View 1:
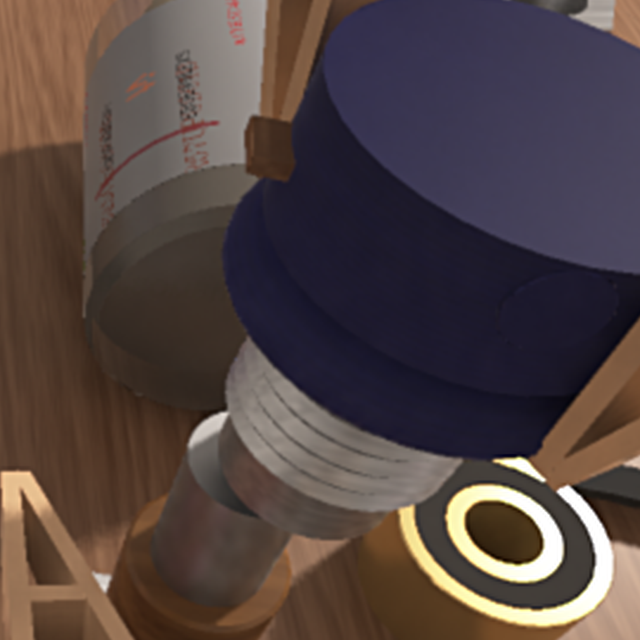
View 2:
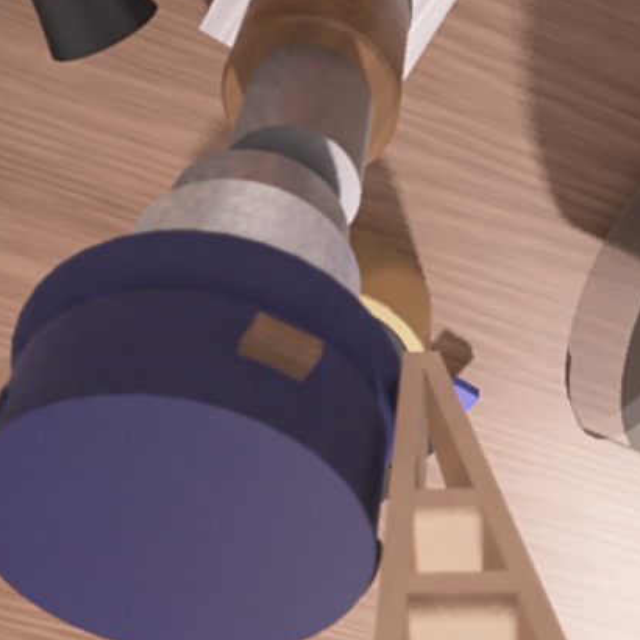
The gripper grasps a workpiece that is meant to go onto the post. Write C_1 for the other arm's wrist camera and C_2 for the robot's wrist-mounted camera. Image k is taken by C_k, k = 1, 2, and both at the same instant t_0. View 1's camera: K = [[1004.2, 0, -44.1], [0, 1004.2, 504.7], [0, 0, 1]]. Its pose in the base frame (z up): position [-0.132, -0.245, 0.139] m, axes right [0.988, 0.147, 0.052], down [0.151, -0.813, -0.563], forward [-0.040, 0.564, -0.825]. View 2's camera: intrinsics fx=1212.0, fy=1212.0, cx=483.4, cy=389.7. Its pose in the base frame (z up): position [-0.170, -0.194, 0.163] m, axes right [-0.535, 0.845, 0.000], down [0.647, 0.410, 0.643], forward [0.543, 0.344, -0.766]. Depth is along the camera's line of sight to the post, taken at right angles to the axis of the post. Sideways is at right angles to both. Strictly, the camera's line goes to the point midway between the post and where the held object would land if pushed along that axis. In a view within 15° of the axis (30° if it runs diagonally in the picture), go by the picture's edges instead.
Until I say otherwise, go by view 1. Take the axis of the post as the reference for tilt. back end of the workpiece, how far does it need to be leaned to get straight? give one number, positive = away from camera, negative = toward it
-2°

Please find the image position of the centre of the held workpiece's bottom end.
(304,465)

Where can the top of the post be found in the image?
(255,462)

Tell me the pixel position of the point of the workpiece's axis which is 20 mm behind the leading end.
(397,329)

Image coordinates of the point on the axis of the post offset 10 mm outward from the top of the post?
(285,401)

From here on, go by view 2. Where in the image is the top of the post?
(289,188)

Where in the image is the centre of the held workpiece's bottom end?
(258,226)

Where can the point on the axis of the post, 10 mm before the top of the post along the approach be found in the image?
(277,242)

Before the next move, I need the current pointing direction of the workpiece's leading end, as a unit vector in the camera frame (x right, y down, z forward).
[0.03, -0.69, 0.72]

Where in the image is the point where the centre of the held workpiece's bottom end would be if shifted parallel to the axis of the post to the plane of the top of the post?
(261,216)

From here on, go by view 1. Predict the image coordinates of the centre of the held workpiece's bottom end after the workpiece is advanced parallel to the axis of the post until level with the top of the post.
(298,476)

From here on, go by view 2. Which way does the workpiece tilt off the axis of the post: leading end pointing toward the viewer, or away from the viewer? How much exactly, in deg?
Toward, 4°

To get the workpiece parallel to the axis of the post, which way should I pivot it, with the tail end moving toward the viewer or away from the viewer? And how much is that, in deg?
Toward, 4°

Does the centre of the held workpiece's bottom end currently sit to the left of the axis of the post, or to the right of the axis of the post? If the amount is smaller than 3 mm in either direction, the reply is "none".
none
